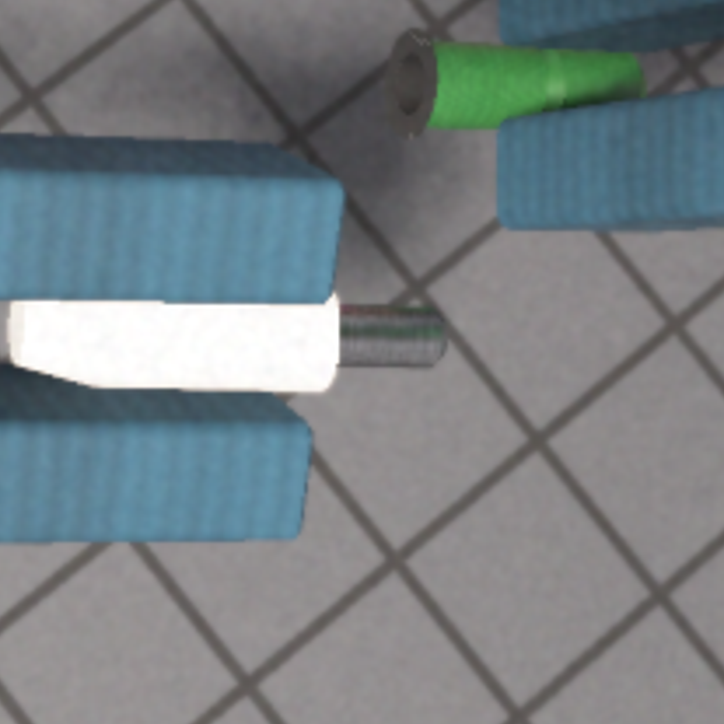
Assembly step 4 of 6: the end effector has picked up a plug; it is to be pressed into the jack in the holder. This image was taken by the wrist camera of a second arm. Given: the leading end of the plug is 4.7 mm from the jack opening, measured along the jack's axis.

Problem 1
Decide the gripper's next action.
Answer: Swing the plug's tail end 5° towards the camera, pivoting on its tip. Move the plug 2.32 cm up in the image and 1.57 cm away from the camera. Then guide it straight in.
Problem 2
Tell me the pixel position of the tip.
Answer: (438, 337)
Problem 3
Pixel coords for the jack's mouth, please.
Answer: (410, 84)
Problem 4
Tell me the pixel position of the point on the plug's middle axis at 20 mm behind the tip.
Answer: (219, 331)
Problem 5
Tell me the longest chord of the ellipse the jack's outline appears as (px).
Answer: 62
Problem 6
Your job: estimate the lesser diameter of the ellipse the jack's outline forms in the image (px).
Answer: 29
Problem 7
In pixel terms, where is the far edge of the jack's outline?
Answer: (396, 85)
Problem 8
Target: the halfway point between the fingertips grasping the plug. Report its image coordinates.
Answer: (283, 337)
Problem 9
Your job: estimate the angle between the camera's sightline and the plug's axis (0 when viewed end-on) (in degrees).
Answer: 66
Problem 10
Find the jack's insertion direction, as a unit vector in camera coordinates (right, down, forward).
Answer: [0.97, 0.00, 0.23]
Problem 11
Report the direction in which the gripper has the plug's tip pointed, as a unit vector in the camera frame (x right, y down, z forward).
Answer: [0.99, 0.03, 0.14]
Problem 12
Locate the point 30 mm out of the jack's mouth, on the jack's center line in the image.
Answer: (112, 74)
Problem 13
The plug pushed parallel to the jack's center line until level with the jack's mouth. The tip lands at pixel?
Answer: (487, 337)
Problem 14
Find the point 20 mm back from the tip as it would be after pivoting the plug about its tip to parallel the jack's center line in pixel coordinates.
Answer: (225, 337)
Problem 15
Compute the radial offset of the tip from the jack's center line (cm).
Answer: 2.80
